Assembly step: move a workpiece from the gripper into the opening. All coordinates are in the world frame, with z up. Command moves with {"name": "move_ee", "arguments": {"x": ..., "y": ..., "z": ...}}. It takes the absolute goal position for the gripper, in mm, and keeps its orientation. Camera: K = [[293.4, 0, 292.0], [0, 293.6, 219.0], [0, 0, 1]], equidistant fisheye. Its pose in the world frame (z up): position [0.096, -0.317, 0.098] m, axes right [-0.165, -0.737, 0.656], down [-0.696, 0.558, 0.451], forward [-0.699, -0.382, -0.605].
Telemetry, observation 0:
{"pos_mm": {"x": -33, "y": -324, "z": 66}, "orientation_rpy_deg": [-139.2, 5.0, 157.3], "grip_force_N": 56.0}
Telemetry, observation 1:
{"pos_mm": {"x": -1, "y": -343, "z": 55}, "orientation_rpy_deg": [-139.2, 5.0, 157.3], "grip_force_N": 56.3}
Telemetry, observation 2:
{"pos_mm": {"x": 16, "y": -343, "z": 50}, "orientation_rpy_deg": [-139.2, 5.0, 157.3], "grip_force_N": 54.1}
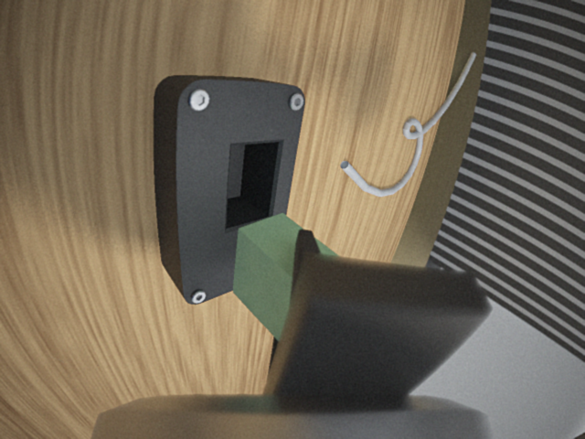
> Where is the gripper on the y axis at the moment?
-343

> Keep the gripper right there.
{"name": "move_ee", "arguments": {"x": 16, "y": -343, "z": 50}}

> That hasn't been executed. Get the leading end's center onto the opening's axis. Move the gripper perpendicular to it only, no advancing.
{"name": "move_ee", "arguments": {"x": 33, "y": -355, "z": 50}}
